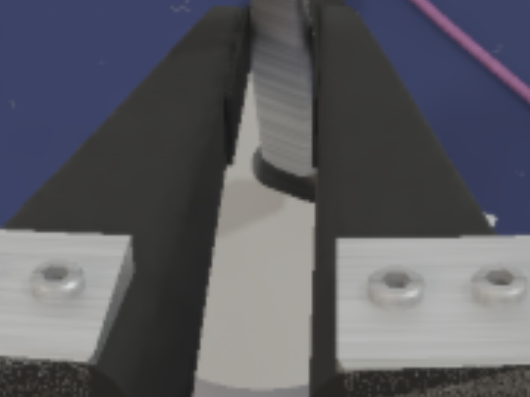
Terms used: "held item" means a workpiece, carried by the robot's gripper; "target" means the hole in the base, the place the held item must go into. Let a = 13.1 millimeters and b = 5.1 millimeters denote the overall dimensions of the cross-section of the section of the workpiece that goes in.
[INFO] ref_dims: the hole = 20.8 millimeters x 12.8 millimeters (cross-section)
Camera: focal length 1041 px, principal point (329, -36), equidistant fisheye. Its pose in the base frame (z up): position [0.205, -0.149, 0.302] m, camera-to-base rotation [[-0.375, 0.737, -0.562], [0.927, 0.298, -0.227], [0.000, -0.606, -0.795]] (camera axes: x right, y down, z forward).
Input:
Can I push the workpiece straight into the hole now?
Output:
Yes. It's lined up and straight, so guide it straight in.
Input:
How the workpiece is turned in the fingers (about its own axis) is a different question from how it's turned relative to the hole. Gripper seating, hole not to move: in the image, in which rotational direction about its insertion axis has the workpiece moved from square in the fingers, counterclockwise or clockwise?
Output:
Clockwise
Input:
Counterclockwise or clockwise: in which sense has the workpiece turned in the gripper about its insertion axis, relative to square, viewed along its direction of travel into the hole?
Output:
Clockwise
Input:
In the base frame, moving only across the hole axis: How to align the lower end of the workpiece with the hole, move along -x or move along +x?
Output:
-x
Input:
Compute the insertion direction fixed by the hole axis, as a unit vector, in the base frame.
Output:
[0.00, 0.00, -1.00]
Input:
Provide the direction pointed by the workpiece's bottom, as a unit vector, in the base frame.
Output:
[0.00, 0.00, -1.00]
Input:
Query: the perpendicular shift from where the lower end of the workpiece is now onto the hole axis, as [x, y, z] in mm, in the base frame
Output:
[-2.7, -0.1, 0.0]
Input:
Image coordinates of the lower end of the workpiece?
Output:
(291, 166)
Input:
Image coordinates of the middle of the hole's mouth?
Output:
(296, 169)
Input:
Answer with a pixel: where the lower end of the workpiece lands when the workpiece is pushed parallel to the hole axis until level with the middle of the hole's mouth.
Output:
(292, 179)
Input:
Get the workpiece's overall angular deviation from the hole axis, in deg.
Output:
0°
